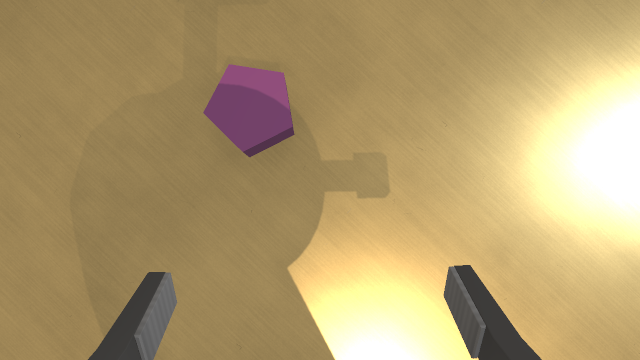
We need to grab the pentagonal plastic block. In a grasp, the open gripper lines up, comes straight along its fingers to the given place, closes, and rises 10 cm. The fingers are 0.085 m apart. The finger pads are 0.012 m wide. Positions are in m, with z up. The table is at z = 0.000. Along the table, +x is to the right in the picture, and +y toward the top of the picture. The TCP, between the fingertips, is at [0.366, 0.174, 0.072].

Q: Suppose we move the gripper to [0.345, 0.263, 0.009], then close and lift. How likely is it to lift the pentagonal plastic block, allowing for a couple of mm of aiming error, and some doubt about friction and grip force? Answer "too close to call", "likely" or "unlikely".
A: too close to call
